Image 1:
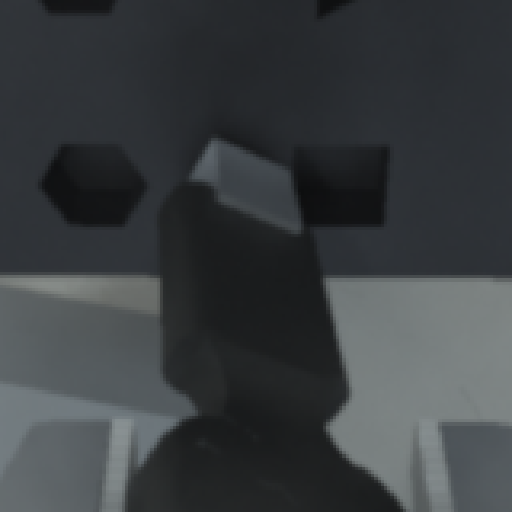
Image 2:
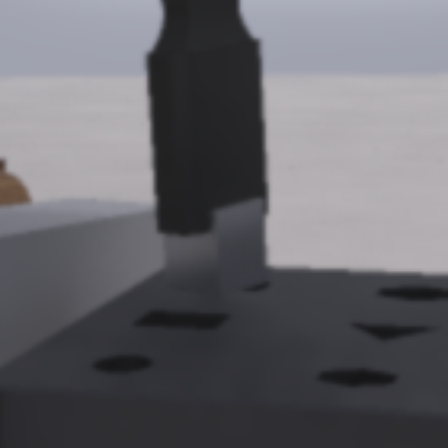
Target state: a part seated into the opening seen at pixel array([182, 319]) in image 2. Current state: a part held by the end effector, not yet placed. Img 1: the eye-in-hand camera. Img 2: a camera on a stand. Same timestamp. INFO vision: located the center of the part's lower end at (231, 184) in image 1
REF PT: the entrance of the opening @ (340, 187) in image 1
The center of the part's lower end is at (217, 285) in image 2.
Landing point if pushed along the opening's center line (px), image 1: (231, 173)
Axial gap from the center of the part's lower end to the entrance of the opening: 0.0028 m

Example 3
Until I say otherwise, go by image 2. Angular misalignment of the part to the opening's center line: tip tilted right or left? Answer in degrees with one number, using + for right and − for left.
4

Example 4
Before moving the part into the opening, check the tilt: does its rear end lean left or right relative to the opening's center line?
Left
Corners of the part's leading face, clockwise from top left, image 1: (214, 137), (286, 169), (246, 228), (176, 200)
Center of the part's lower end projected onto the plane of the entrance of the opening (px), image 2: (217, 304)
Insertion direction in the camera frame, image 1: [0.00, -0.52, 0.85]
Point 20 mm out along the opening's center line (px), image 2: (183, 179)

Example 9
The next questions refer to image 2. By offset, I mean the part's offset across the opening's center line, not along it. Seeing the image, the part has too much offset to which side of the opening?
The right

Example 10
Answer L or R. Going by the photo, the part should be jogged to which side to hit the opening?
L

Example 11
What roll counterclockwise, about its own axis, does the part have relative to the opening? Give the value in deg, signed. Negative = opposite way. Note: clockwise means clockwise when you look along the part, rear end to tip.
-29
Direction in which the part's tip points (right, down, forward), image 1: [-0.09, -0.56, 0.83]

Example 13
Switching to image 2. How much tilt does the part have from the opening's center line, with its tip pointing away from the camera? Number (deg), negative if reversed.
5

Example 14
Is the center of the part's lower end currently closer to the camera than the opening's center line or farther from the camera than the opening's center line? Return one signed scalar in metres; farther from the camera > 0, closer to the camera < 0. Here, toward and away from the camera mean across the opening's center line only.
0.0132

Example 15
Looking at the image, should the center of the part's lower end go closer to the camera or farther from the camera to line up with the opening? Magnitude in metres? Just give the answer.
Closer, 0.0132 m
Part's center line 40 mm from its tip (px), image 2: (201, 16)
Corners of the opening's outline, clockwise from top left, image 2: (129, 325), (151, 310), (233, 314), (214, 329)
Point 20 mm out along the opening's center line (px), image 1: (352, 278)

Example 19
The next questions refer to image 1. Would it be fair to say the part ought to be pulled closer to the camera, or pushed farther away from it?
pushed

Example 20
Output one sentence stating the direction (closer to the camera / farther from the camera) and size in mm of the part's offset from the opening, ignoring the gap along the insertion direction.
The part is 2.8 mm closer to the camera.

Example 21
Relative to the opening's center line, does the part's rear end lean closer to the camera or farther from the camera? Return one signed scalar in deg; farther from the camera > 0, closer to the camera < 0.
3

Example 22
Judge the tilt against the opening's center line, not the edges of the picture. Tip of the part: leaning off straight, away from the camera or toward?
Toward

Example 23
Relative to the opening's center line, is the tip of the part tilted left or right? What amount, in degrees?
Left, 5 degrees

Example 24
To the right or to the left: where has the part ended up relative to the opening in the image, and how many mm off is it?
To the left, 13.8 mm

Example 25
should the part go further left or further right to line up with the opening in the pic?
further right
